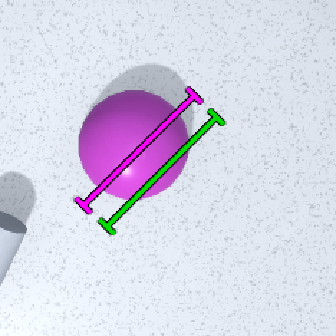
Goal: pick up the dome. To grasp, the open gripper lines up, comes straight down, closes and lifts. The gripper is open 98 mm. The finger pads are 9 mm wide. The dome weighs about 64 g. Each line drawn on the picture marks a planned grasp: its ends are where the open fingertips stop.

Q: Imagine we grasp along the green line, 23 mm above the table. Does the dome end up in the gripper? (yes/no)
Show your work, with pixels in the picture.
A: Open fingertips: [106, 226] and [216, 117]
Way in: clear.
The fingers overlap it by 11 mm from their tips.
They meet a corner or a slope.
That's too steep for friction to hold.
Answer: no
